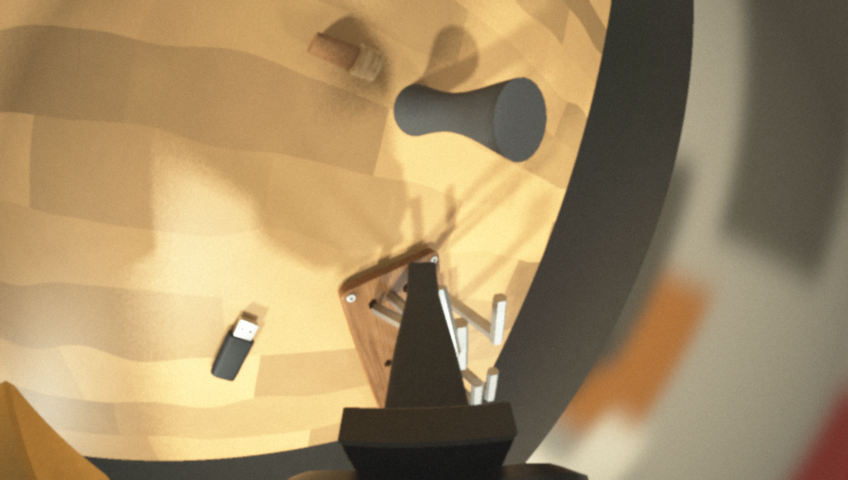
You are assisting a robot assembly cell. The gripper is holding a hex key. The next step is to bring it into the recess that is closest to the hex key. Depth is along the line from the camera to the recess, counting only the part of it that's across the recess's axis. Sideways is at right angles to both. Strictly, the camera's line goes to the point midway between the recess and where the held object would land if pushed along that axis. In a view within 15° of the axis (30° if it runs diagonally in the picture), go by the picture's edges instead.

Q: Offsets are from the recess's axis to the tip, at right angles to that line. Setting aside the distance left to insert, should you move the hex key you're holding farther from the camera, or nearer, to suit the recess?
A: Nearer

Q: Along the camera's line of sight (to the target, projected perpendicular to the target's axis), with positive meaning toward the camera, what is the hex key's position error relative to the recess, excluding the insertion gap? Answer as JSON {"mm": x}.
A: {"mm": -2.5}
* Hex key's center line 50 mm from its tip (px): (415, 329)

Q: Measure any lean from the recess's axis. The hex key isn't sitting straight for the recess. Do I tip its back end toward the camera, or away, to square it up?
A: Away
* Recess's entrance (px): (373, 304)
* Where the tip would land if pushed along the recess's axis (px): (374, 306)
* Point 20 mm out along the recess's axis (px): (389, 320)
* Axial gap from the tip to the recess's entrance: 2.6 mm
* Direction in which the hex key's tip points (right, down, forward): [-0.53, -0.02, 0.85]
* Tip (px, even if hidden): (376, 308)
